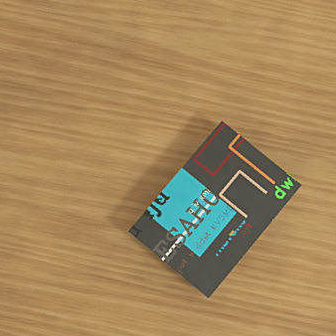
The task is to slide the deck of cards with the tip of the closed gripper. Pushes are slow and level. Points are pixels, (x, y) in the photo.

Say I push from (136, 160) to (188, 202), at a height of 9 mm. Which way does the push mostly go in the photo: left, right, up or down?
right

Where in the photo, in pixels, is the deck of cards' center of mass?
(215, 209)

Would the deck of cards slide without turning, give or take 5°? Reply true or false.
false
